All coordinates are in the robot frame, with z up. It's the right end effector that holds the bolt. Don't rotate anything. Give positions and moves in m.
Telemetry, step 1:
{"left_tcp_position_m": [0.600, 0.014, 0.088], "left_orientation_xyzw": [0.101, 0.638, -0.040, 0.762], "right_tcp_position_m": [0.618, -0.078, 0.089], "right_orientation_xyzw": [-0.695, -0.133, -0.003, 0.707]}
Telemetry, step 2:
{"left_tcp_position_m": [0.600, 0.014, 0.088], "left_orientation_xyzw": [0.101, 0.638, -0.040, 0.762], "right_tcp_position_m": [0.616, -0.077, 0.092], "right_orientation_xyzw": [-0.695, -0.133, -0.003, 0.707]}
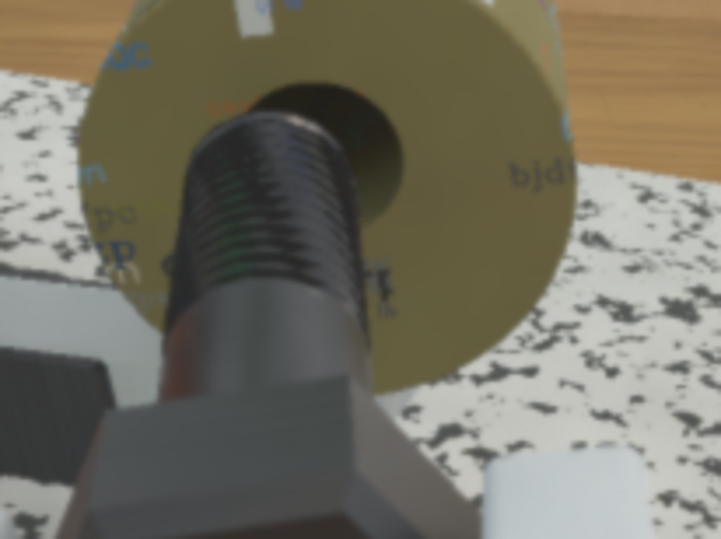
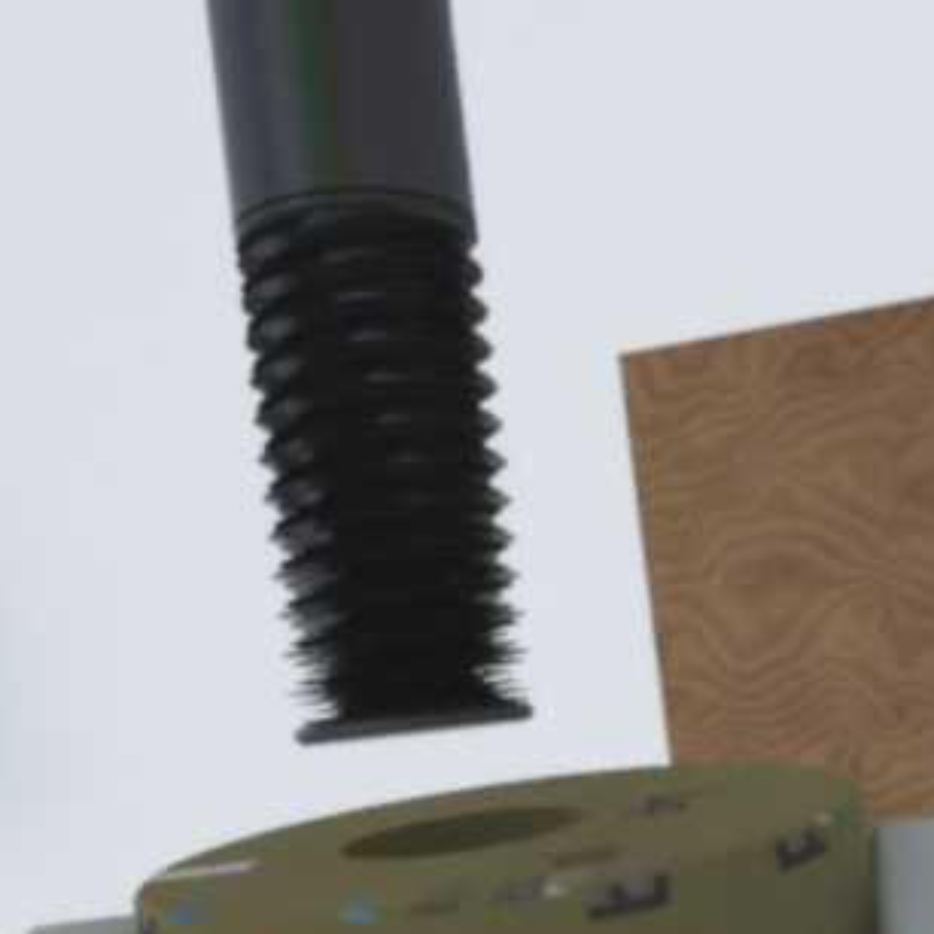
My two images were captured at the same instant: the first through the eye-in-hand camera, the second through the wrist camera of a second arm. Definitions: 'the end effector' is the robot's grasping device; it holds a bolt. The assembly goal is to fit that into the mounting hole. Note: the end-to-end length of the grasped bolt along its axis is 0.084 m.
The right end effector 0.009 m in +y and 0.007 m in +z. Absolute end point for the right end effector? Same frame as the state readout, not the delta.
[0.616, -0.068, 0.099]
